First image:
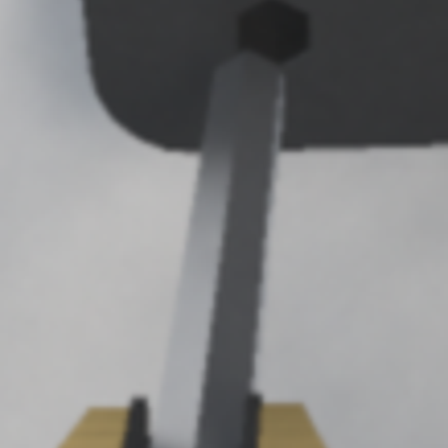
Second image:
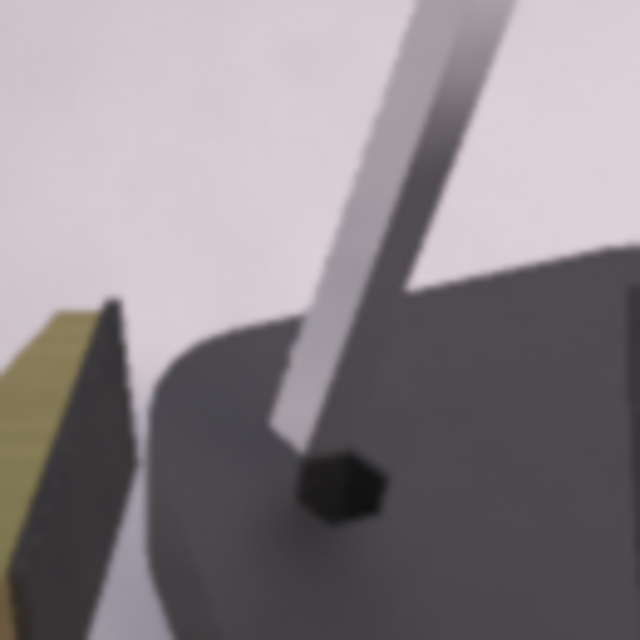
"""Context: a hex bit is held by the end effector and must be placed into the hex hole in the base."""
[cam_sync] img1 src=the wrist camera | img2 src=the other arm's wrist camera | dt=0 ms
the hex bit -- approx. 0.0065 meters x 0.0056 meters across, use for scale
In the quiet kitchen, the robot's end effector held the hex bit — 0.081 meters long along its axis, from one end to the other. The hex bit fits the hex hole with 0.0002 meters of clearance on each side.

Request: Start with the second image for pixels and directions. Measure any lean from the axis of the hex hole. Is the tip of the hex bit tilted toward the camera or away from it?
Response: toward

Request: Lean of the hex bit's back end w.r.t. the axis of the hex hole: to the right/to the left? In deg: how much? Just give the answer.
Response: right, 11 deg

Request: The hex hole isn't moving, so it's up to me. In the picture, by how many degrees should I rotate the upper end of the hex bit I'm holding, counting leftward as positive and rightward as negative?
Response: 11°

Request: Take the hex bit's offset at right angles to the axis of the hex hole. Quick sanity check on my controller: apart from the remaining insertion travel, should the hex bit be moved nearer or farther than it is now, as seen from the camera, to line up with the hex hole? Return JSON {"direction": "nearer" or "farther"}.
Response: {"direction": "nearer"}

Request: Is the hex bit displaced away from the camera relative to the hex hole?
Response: Yes
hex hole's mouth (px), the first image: (273, 35)
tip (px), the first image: (249, 84)
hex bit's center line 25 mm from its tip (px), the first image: (236, 186)
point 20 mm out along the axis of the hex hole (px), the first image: (268, 154)
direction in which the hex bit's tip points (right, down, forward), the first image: [0.05, -0.40, 0.92]
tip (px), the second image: (310, 424)
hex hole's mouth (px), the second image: (340, 485)
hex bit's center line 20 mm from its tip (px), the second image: (384, 221)
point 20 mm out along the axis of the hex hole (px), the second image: (359, 298)
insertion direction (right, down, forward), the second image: [-0.08, 0.70, 0.71]
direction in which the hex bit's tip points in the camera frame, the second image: [-0.26, 0.72, 0.64]
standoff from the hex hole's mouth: 5.2 mm
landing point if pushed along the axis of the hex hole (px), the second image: (306, 470)
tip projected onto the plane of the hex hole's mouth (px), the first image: (251, 54)
